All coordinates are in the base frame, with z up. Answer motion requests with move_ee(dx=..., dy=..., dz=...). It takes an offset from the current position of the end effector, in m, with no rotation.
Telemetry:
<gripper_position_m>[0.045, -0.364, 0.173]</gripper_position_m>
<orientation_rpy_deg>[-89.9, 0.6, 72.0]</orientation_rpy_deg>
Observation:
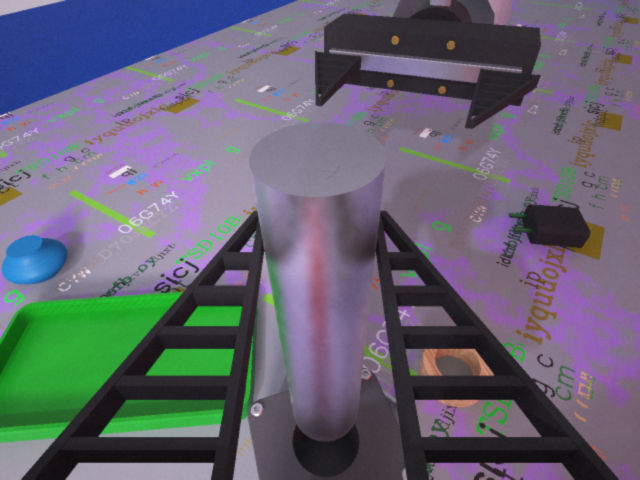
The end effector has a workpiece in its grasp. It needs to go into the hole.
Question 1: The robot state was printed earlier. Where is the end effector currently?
[0.045, -0.364, 0.173]
